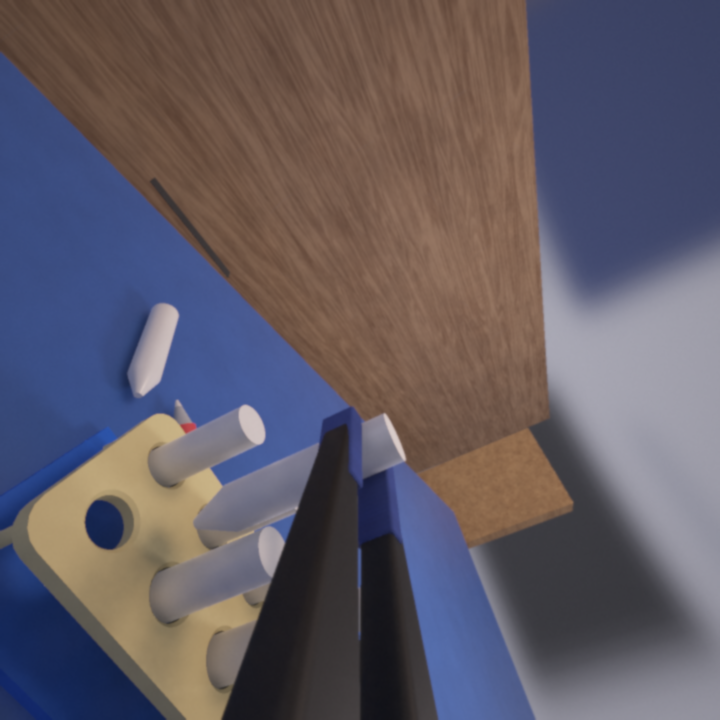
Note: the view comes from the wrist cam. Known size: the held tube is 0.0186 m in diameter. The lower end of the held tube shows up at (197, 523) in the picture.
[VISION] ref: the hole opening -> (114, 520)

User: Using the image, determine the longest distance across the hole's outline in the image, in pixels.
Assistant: 55 px
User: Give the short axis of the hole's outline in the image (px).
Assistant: 49 px
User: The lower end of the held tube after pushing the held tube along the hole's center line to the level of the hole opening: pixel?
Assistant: (156, 541)
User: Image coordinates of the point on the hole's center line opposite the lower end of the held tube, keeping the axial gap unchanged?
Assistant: (157, 499)
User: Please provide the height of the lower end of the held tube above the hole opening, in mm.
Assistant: 20 mm
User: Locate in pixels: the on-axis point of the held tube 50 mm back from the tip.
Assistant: (309, 474)
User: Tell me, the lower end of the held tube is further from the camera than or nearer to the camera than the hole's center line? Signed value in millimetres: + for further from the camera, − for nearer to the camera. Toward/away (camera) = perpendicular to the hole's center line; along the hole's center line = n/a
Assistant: 15
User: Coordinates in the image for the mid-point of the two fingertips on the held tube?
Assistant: (359, 445)
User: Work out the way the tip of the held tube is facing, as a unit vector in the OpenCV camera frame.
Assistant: [-0.90, 0.42, 0.12]
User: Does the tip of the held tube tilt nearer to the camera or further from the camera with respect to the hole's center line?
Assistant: nearer
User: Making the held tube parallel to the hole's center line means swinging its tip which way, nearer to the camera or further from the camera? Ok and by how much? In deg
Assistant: further, 4°
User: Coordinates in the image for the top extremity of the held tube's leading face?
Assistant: (195, 517)
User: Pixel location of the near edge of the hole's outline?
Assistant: (89, 529)
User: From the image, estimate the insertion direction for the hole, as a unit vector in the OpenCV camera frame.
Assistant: [-0.88, 0.43, 0.18]
